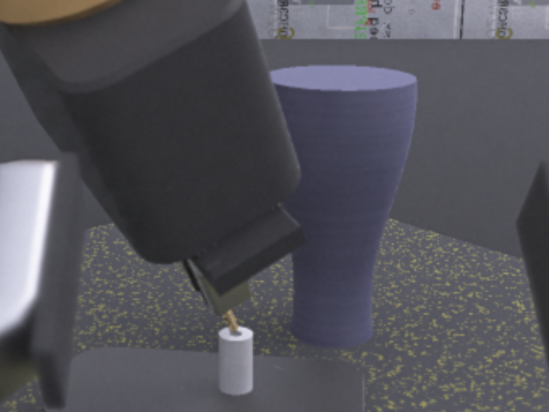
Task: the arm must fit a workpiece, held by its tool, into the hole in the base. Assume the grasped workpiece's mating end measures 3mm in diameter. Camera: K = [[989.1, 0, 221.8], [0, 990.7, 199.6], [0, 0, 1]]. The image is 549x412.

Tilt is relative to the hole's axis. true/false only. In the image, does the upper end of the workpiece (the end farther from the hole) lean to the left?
true
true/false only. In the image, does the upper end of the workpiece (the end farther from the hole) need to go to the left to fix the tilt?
false
